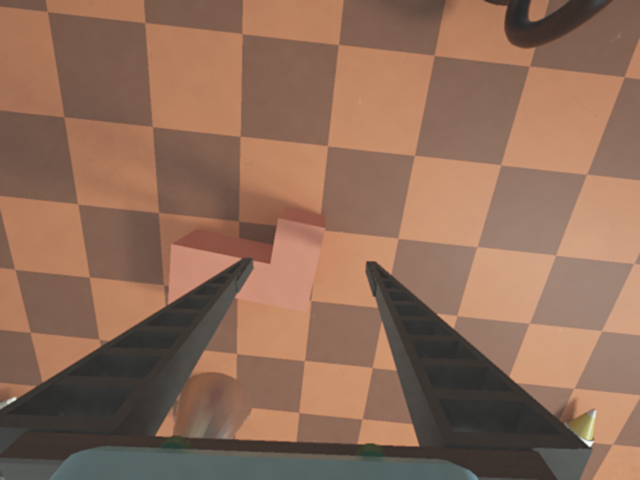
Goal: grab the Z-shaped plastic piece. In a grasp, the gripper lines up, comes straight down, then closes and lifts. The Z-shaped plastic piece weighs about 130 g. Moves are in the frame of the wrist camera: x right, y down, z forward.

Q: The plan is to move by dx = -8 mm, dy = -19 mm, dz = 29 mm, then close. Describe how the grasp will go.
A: It's held firmly, and lifts cleanly.

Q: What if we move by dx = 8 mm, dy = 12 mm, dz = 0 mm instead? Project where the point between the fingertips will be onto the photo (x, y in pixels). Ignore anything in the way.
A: (324, 286)

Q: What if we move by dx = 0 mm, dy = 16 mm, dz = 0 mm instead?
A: (310, 293)
